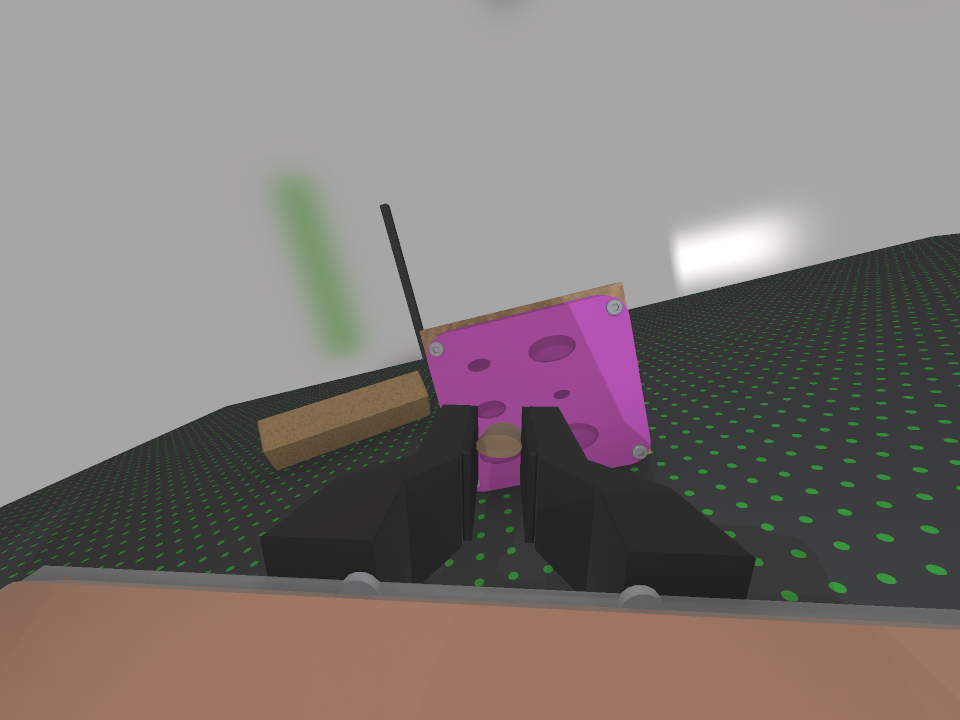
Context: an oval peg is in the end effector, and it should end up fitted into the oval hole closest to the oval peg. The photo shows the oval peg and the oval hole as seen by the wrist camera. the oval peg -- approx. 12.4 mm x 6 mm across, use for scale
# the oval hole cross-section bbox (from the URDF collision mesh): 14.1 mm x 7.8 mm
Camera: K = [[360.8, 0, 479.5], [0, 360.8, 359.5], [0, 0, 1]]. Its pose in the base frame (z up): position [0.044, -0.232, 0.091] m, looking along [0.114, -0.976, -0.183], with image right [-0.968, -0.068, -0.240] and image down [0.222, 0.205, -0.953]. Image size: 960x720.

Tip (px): x=503, y=431
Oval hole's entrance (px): x=490, y=409
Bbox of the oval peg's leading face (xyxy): [486, 422, 520, 439]
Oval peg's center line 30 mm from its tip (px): x=499, y=444
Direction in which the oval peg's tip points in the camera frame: [0.10, 0.08, 0.99]
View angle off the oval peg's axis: 7.1°
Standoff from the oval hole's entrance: 27 mm
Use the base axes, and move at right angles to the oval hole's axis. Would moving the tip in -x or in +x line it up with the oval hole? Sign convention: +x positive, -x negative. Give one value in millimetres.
6
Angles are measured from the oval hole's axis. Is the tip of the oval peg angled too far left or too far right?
Too far right
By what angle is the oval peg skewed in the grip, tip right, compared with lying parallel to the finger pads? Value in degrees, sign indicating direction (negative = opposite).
2.7
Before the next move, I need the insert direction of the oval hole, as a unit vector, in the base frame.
[0.00, -1.00, 0.00]
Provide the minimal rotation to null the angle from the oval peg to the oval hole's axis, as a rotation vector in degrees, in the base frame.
[-16, 0, -2]
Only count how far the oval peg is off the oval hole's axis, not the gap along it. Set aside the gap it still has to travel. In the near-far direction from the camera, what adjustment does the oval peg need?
Move it farther from the camera.
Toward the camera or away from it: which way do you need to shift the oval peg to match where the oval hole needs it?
Away
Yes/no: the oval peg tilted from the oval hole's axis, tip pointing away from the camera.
Yes
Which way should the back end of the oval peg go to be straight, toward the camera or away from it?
Away from the camera, by 16.0°.
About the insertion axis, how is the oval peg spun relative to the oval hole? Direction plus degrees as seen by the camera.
CW 14.0°
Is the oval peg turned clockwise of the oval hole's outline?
Yes.
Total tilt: 16.3°
